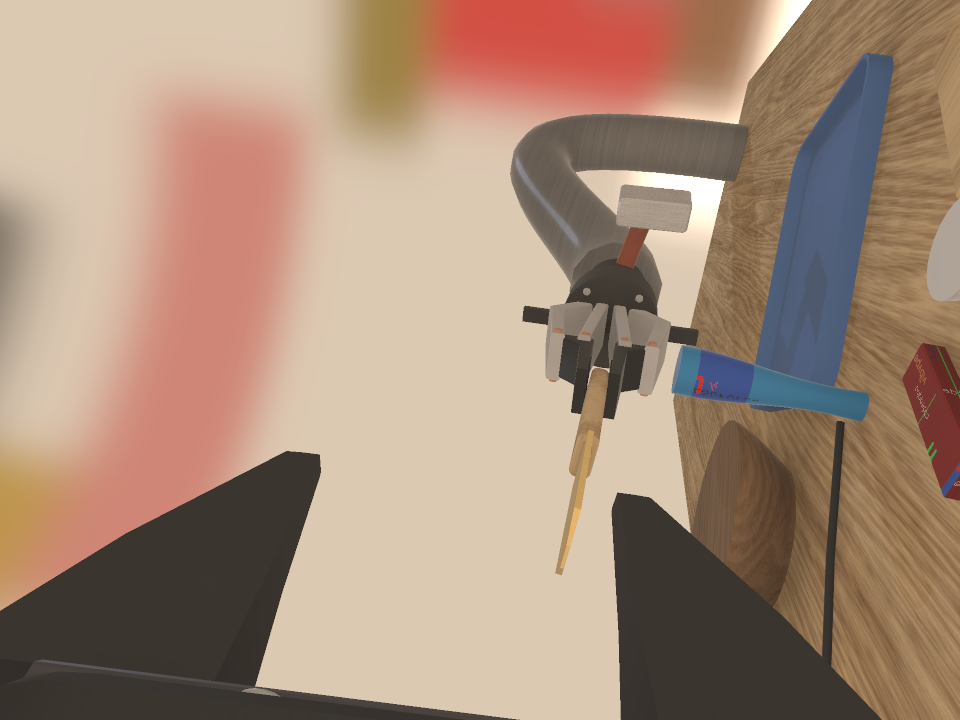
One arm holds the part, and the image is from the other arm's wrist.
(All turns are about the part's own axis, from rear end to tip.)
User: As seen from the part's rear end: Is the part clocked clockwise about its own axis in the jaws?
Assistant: No
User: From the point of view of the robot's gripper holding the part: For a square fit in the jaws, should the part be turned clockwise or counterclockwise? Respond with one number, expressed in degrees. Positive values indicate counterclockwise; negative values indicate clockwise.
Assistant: -7
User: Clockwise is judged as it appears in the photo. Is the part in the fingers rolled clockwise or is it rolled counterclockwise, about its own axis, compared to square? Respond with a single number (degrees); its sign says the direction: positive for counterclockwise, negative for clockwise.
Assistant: -7
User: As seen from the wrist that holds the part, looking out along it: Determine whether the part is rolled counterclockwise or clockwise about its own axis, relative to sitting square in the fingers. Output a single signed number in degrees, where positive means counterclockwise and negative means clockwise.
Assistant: 7
